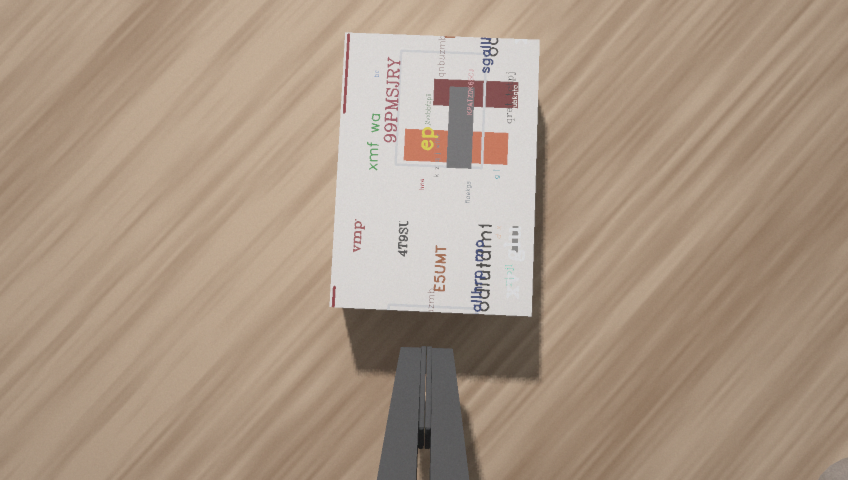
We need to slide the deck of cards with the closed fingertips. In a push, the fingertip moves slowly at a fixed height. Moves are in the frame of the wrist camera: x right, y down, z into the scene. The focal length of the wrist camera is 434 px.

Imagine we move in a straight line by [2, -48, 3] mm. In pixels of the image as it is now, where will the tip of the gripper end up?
[433, 221]

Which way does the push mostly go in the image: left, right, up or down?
up

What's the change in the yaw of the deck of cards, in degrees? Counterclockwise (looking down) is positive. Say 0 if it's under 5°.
0

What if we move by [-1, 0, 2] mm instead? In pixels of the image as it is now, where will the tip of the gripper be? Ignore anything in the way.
[422, 355]

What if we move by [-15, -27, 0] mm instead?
[382, 279]
